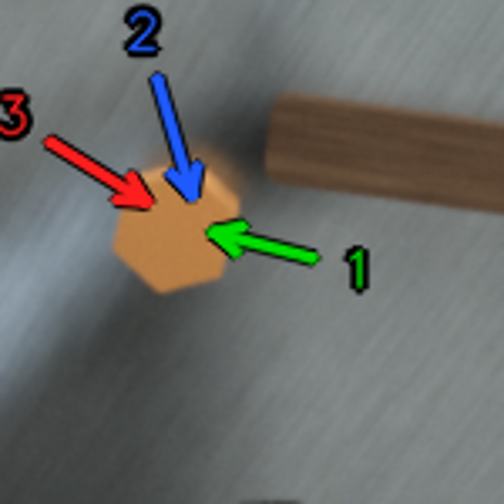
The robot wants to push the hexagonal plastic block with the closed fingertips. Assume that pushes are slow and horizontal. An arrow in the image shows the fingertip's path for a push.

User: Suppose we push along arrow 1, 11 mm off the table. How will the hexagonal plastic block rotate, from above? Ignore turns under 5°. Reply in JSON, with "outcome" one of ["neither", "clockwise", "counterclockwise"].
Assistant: {"outcome": "neither"}
